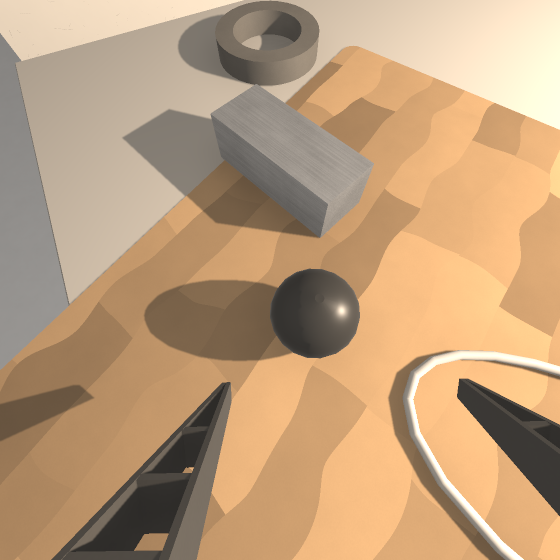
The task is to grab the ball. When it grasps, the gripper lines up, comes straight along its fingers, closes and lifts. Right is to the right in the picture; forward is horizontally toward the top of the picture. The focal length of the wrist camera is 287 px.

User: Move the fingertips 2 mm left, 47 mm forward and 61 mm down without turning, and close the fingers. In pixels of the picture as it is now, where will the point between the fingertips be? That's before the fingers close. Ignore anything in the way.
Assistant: (315, 313)

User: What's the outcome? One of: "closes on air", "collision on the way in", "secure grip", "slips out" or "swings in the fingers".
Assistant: secure grip
